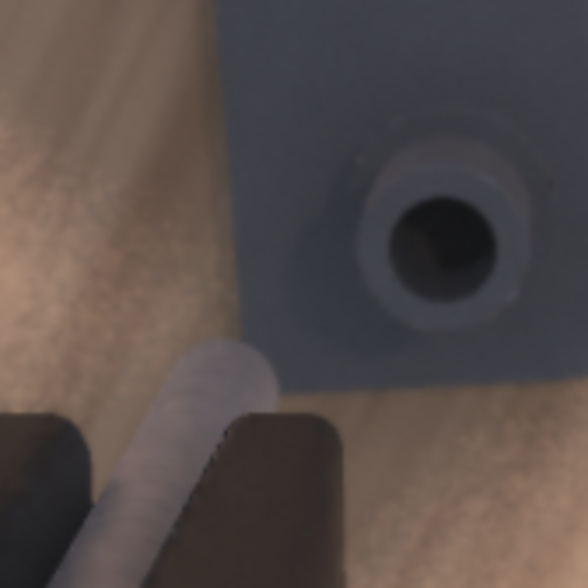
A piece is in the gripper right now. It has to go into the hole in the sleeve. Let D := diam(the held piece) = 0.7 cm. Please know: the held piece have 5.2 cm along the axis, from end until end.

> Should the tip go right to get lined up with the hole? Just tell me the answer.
Yes

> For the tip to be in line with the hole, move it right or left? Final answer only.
Right

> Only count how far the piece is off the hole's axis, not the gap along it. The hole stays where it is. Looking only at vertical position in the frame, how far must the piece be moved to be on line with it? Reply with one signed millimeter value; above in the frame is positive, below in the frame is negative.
+2 mm

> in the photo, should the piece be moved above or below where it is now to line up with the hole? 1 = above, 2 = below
1
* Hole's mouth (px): (442, 250)
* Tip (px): (223, 392)
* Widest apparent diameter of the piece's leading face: 111 px
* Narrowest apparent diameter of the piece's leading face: 105 px
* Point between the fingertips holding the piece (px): (160, 525)
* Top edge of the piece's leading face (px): (221, 339)
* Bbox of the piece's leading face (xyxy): [168, 339, 278, 445]

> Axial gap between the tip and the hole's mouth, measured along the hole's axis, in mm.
Can't tell exactly when looking along the axis: roughly 23 to 45 mm. A side view would help.
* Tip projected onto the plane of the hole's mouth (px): (277, 280)
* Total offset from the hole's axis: 13 mm
